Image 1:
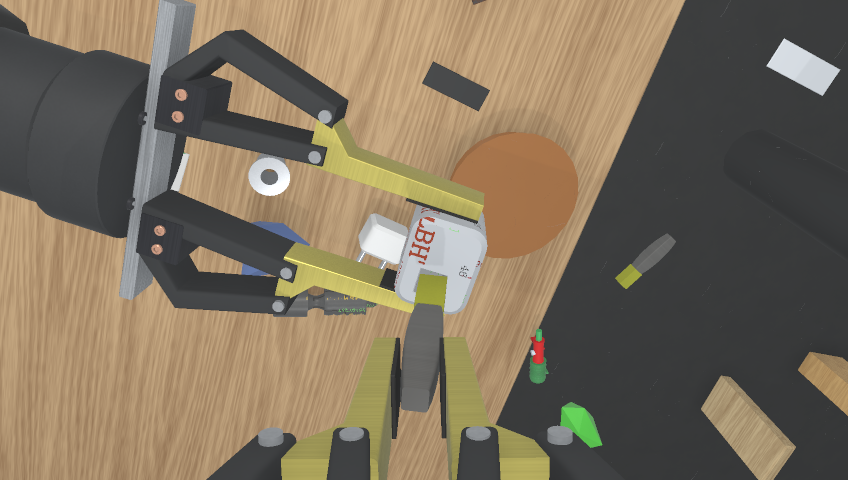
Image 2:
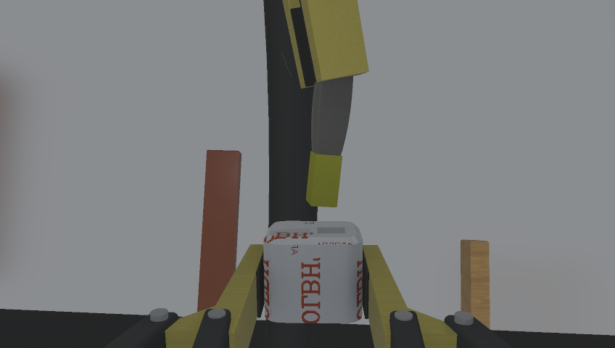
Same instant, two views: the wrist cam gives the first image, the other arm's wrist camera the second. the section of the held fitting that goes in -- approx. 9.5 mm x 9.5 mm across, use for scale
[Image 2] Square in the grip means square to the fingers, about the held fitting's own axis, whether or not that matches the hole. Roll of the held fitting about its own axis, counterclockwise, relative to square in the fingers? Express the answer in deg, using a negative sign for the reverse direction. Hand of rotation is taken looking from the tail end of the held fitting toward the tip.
-5
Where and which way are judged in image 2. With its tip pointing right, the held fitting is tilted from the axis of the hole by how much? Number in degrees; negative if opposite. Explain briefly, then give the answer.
Tip at [320, 203]
30 mm back along its center line: [329, 121]
If it were straight, that would be at [320, 120]
The difference has a component of 8.8 px right
At about 2.83 px/mm, that's 8.8 / 2.83 = 3.1 mm
Its tail end leans asin(3.1 / 30) = 6° that way, so its tip points left
=> -6
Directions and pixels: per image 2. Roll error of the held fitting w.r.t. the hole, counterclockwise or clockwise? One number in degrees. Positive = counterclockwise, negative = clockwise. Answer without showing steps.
13
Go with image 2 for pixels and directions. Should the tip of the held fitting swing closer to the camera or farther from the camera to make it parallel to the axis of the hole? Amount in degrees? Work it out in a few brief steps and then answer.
If it were straight, the held fitting would be seen about 79° from end-on
It's seen about 78° from end-on
Its tail end leans 79 - 78 = 1° closer to the camera, so its tip points farther from the camera
=> Closer, 1°
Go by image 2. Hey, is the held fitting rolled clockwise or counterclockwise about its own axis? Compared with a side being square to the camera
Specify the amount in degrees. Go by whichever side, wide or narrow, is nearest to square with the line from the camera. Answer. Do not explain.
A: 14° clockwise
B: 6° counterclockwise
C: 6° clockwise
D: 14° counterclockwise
D
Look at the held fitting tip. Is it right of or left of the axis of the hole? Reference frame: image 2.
Left
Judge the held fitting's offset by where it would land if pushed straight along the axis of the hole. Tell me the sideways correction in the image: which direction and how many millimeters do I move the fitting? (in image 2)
Right, 3.9 mm
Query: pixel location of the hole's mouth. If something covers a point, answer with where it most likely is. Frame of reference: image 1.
[430, 284]
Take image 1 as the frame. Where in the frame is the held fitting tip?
[432, 286]
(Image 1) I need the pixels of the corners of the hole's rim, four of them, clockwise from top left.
[421, 268], [447, 276], [438, 299], [413, 291]
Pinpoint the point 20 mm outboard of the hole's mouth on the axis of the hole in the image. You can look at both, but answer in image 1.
[427, 309]
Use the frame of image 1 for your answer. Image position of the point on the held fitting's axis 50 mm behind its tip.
[418, 379]
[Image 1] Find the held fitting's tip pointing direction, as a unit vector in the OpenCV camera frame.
[0.10, -0.45, 0.89]
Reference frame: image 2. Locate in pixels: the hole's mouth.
[331, 229]
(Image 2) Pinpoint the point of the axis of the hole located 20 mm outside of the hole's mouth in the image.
[331, 175]
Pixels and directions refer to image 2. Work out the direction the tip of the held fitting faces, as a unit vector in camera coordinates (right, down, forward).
[-0.10, 0.99, 0.14]
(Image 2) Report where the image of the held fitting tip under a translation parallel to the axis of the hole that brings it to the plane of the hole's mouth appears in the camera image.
[321, 229]
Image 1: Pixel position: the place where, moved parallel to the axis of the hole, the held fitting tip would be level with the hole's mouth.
[433, 275]
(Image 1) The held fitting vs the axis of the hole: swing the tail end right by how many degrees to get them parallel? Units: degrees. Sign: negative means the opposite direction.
2
